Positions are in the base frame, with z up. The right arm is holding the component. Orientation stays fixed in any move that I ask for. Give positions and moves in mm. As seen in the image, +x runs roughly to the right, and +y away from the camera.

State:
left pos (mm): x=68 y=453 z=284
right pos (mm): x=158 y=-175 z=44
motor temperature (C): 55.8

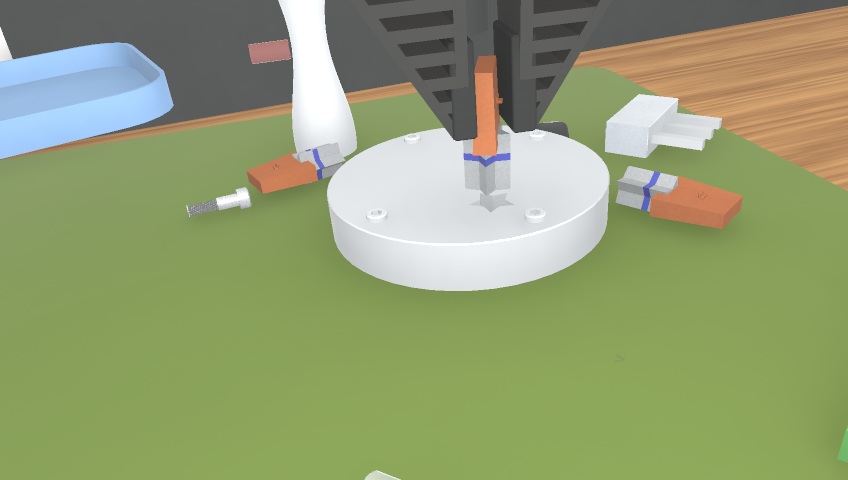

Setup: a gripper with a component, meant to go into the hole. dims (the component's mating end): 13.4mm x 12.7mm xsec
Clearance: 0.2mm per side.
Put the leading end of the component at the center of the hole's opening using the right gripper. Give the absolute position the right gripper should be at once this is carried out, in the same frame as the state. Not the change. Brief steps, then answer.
Now at x=158 y=-175 z=44
Move by x=1 y=6 z=-8
x: 158 + 1 = 159
y: -175 + 6 = -169
z: 44 - 8 = 36
Answer: x=159 y=-169 z=36

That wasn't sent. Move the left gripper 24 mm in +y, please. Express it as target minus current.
x=0 y=24 z=0
